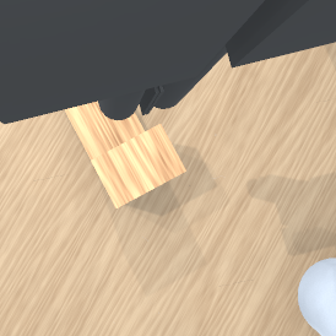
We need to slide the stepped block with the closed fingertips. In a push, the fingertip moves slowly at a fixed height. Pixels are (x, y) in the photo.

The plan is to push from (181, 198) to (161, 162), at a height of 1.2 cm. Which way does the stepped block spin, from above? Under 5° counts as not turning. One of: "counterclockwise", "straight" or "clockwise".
counterclockwise
